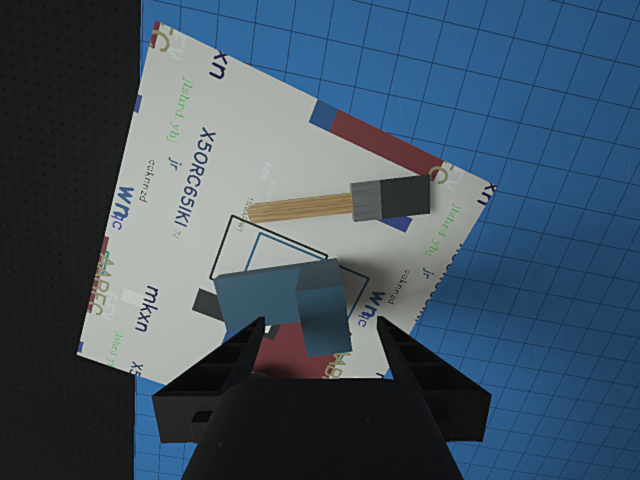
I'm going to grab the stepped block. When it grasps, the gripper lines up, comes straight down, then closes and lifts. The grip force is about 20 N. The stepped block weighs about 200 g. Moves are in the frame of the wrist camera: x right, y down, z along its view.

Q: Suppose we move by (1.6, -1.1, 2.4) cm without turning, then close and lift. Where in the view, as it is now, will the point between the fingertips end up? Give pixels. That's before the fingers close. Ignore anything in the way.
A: (339, 299)

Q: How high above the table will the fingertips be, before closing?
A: 4.4 cm

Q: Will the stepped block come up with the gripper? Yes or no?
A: Yes

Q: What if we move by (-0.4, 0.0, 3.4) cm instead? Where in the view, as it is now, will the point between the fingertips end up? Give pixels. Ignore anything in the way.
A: (316, 309)

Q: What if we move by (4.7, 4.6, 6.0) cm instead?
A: (366, 346)

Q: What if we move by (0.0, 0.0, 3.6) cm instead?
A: (320, 308)

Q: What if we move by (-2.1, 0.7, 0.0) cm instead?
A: (293, 332)

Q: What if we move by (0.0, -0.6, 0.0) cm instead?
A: (320, 315)

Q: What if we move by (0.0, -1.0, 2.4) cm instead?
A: (320, 300)

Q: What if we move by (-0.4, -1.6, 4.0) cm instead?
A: (316, 289)

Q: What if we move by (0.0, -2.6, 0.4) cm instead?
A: (320, 287)
